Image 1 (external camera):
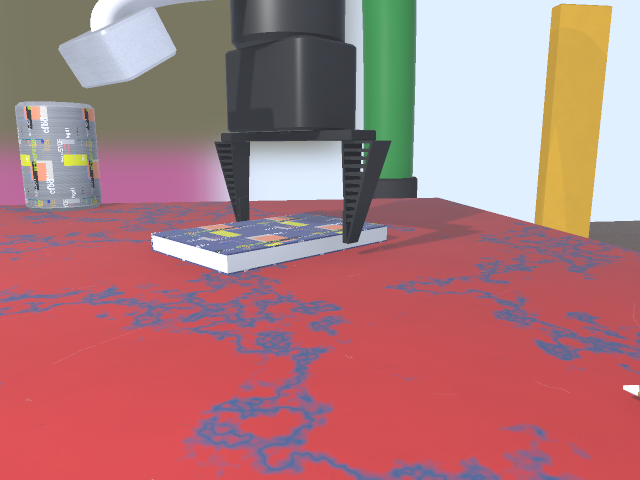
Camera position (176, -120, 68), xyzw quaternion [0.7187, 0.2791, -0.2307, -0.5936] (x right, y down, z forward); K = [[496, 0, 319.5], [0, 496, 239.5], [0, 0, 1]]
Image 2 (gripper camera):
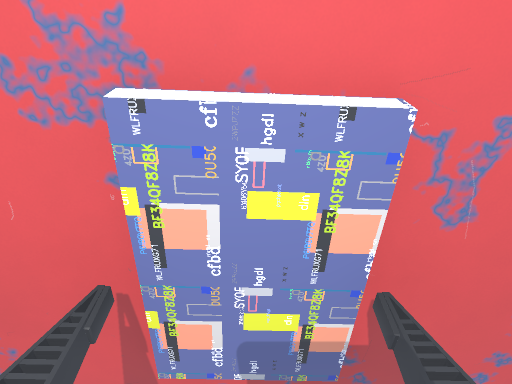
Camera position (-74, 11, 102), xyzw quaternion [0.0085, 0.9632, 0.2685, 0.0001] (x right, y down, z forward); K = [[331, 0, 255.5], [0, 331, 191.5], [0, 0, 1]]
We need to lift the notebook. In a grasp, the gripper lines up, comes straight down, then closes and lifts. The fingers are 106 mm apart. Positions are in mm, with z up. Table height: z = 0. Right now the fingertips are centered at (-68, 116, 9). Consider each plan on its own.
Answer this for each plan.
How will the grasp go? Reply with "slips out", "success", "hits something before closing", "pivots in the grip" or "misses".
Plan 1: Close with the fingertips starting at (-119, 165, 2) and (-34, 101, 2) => hits something before closing
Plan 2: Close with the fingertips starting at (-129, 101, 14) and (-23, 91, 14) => misses
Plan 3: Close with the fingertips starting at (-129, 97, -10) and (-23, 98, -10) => hits something before closing
